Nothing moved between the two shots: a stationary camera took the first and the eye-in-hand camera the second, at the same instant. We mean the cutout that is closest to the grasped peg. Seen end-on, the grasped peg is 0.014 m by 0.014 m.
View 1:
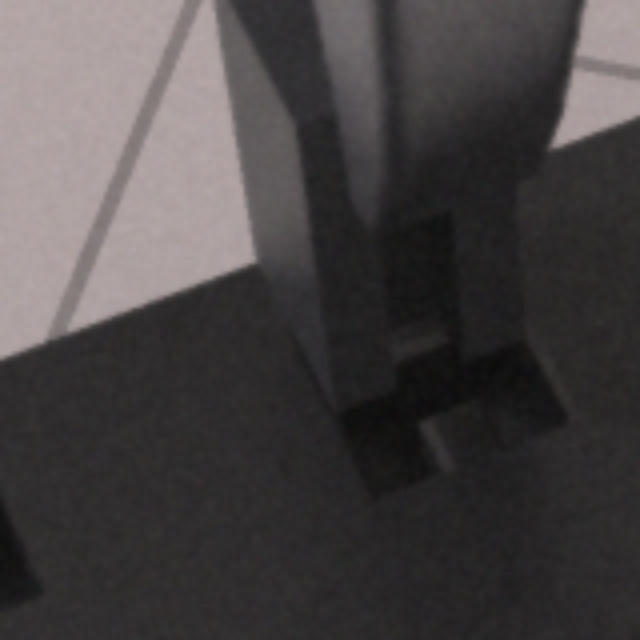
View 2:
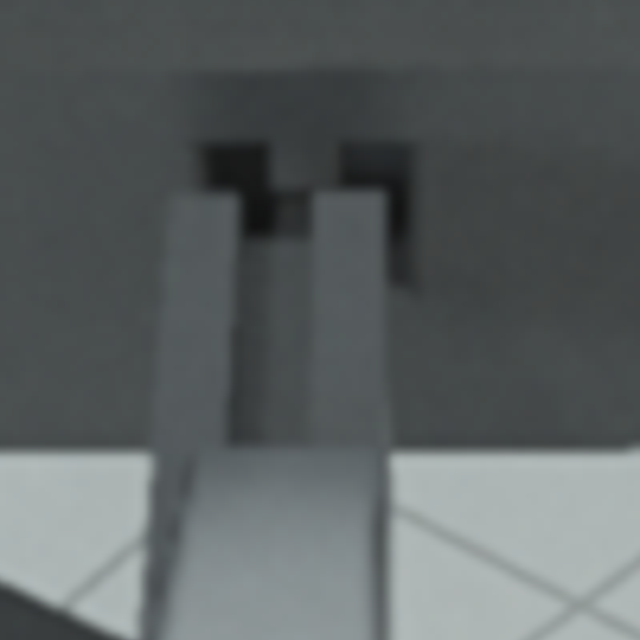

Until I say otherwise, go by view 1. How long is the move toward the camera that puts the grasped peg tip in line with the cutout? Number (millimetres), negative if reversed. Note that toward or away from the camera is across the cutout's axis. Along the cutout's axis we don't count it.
2.3
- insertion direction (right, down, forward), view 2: [0.01, -0.63, 0.78]
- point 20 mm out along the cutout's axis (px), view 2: [299, 442]
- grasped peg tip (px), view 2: [281, 265]
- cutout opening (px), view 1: [434, 375]
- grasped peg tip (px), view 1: [389, 297]
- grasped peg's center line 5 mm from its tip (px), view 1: [385, 256]
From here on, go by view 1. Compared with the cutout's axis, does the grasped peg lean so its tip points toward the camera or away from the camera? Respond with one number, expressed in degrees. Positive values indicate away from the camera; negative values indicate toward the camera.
3
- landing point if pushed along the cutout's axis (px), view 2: [285, 195]
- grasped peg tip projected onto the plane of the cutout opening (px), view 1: [399, 353]
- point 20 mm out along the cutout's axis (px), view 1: [408, 204]
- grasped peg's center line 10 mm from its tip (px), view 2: [278, 380]
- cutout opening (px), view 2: [307, 223]
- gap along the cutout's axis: 6.8 mm
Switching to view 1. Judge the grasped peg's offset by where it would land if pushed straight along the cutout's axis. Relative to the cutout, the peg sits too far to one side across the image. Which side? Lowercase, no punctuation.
left
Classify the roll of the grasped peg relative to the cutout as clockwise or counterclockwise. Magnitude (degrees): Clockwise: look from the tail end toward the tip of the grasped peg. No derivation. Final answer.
counterclockwise, 1°
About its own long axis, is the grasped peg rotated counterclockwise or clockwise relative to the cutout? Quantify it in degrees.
counterclockwise, 1°
